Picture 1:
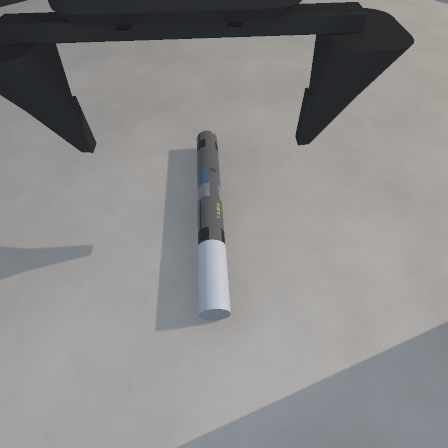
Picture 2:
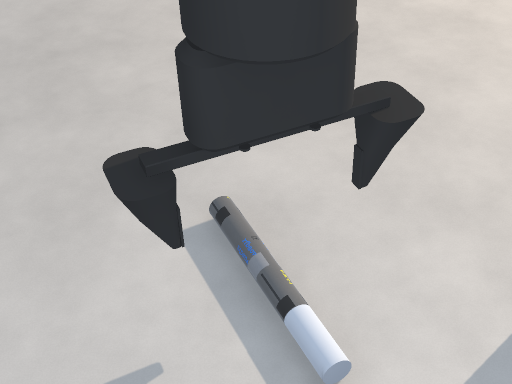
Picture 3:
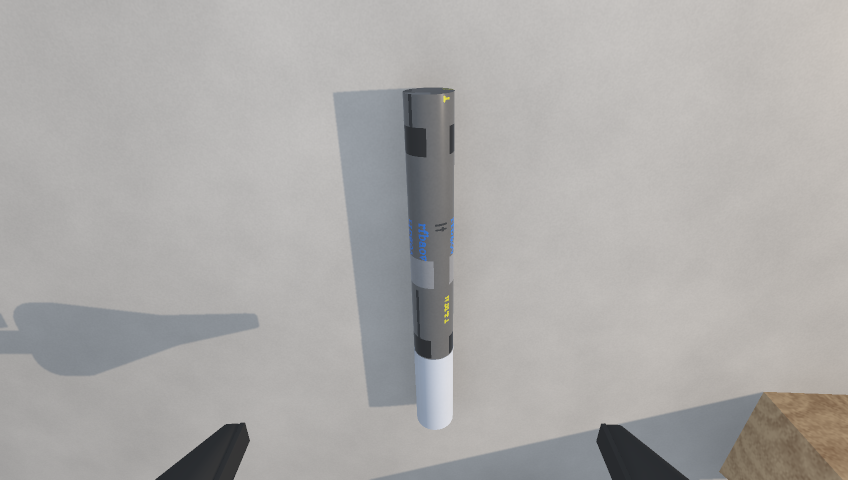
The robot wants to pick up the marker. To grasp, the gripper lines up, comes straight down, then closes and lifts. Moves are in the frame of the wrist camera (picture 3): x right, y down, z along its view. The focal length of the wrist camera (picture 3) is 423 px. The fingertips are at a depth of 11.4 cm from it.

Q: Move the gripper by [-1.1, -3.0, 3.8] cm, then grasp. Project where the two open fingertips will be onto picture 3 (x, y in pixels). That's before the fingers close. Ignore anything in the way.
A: [260, 298] and [523, 299]

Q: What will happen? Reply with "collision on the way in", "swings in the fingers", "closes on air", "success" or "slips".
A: closes on air

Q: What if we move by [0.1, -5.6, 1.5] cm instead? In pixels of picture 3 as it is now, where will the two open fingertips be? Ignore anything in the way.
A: [273, 225] and [582, 226]

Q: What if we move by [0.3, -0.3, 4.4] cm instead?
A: [306, 369] and [558, 370]

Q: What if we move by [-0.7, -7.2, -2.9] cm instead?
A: [153, 137] and [623, 138]
